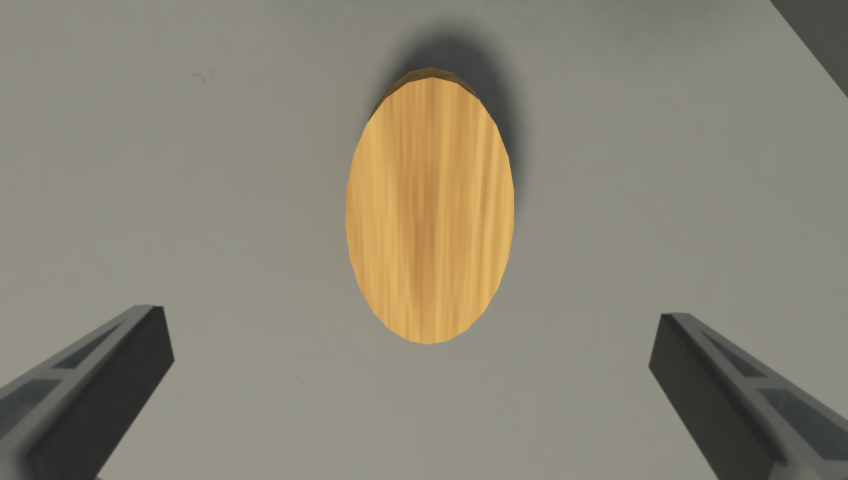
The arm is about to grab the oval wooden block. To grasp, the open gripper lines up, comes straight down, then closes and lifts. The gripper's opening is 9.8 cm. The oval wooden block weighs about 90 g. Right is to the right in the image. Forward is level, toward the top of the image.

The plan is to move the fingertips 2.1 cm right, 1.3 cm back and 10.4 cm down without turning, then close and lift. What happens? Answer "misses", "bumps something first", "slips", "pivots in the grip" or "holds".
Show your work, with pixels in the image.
Open fingertips: [343, 207] and [593, 211]
Their height above the table: 1.6 cm
Way in: clear.
The fingers overlap it by 1.4 cm from their tips.
Width at the pads: 6.2 cm
Once gripped, the pads press on it head-on.
Weight: about 90 g
Center of mass: [429, 211], 0.2 cm horizontally from the middle of where it's gripped
The pads can hold that.
Answer: holds

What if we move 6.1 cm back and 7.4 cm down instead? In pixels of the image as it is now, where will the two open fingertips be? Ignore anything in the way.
[286, 356] and [546, 360]

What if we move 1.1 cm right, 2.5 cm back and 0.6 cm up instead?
[235, 448] and [696, 453]

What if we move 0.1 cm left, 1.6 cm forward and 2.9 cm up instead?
[51, 358] and [746, 367]

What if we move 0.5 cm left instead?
[144, 333] and [628, 340]

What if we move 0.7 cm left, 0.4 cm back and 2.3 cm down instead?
[182, 294] and [583, 300]

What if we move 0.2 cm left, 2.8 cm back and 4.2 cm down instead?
[243, 329] and [574, 334]
